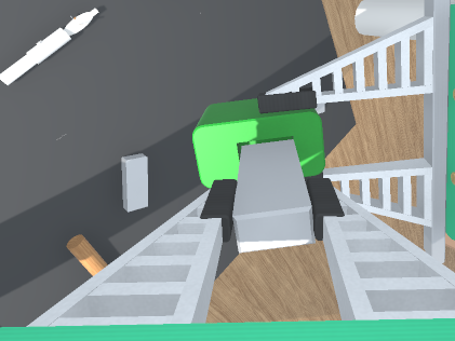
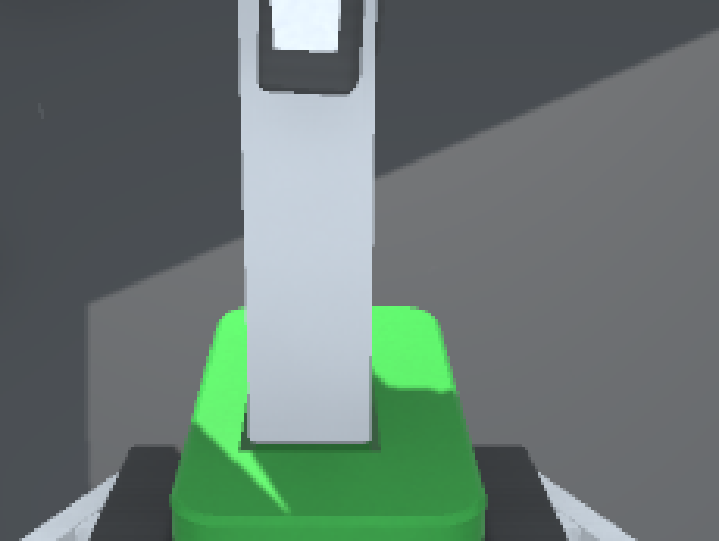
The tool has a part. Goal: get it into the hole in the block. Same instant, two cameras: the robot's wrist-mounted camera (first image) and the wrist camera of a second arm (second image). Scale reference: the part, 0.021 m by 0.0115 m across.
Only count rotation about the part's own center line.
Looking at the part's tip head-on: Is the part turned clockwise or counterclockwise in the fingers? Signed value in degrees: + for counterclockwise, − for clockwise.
-6
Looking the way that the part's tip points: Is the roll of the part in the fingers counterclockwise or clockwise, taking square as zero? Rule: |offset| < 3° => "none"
Counterclockwise
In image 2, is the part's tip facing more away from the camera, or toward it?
Away
